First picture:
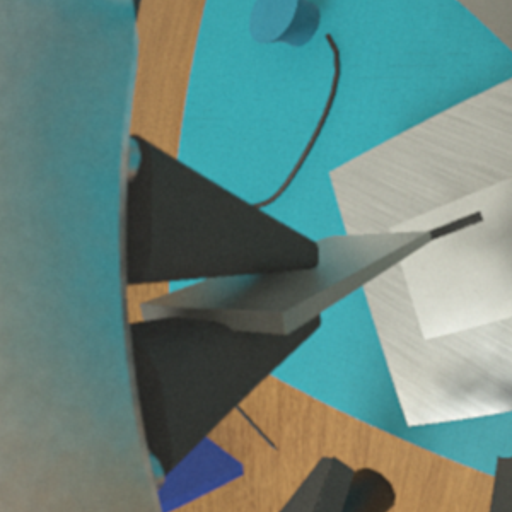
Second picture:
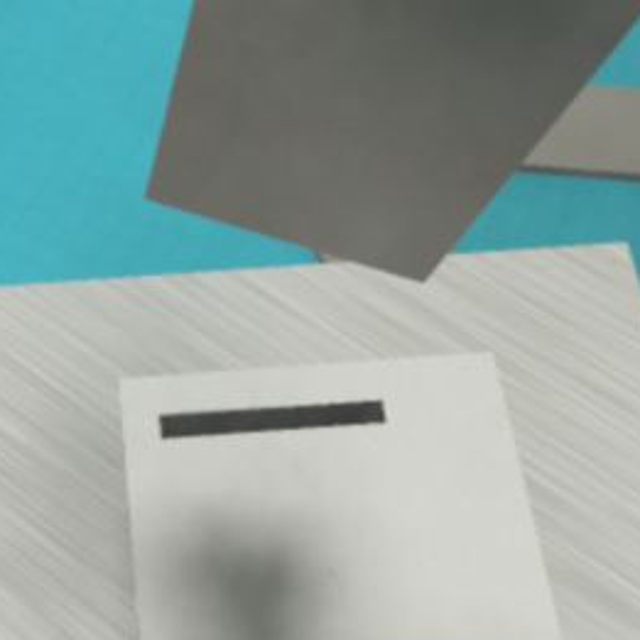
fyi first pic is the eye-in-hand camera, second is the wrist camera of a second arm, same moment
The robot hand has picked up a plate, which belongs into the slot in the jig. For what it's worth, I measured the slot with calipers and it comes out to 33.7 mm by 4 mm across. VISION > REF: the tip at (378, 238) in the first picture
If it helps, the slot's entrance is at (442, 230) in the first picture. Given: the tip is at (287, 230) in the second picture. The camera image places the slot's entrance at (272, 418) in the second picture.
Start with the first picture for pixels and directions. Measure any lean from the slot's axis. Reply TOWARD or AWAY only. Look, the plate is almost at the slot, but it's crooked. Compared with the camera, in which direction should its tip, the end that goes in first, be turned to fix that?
TOWARD
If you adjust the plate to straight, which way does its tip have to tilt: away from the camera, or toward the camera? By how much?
Toward the camera, 11 degrees
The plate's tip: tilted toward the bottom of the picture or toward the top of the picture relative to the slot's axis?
up
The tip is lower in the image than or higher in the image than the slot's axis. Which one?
lower
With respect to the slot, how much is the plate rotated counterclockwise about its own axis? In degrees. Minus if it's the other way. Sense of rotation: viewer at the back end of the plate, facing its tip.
-17
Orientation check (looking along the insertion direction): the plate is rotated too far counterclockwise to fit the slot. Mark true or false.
False
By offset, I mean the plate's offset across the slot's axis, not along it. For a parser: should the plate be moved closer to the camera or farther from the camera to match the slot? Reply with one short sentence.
It should be moved closer to the camera.
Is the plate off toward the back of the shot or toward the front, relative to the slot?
Toward the back
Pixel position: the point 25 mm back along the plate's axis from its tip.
(342, 254)
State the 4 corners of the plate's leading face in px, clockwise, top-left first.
(330, 235), (430, 230), (431, 241), (332, 245)
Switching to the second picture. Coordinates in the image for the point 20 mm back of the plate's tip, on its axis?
(347, 113)
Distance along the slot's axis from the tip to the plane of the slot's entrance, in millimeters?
40.9 mm
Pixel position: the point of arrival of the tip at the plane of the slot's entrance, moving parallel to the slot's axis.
(255, 421)
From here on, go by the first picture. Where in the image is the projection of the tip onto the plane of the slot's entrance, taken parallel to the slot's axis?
(437, 233)
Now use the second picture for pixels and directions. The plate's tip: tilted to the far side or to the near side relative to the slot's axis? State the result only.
far side
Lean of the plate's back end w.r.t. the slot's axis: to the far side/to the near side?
near side
